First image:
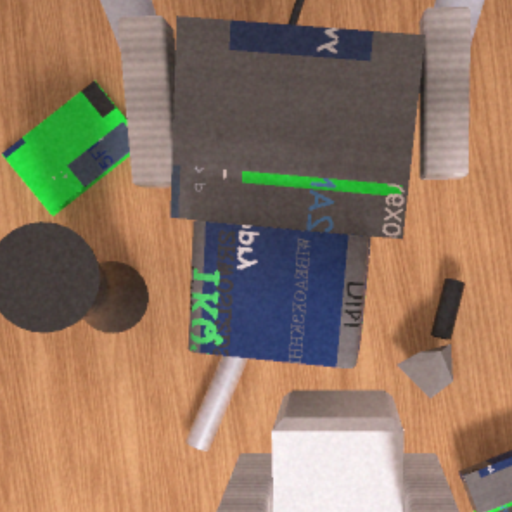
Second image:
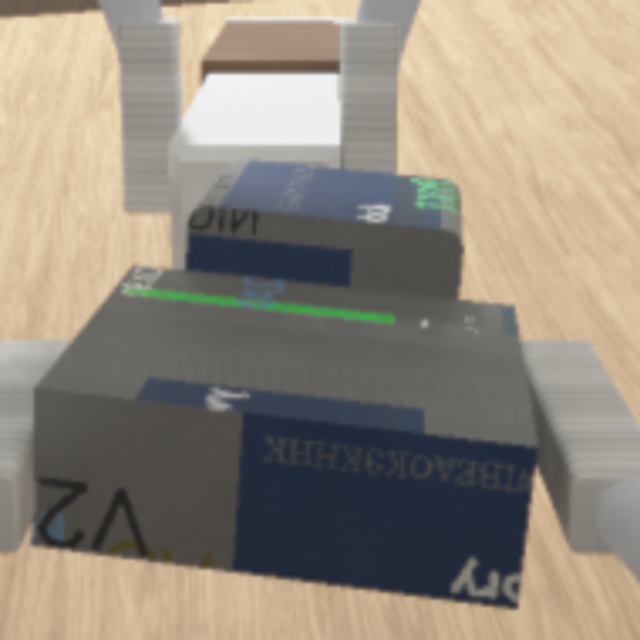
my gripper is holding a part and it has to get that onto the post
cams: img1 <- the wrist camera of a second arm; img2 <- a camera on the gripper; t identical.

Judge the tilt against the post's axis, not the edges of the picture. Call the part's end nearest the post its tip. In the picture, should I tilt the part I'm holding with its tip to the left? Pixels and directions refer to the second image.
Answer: Yes

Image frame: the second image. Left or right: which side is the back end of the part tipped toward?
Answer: Left

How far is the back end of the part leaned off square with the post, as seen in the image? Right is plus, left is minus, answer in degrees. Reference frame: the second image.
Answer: -5°

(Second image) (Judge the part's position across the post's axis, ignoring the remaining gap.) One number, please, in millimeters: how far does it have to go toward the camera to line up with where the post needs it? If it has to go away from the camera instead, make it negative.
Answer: +2 mm

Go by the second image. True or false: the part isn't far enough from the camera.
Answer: False

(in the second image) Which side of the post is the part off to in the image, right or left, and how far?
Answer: Right, 12 mm

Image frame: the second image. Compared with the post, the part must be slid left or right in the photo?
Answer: Left

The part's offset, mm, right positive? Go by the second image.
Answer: 12 mm

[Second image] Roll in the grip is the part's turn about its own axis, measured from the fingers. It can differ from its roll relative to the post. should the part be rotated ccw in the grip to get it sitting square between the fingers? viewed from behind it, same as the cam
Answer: yes

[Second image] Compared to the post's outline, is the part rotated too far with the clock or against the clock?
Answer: with

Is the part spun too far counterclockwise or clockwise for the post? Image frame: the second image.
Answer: Clockwise

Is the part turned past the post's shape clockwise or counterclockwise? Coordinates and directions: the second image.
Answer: clockwise
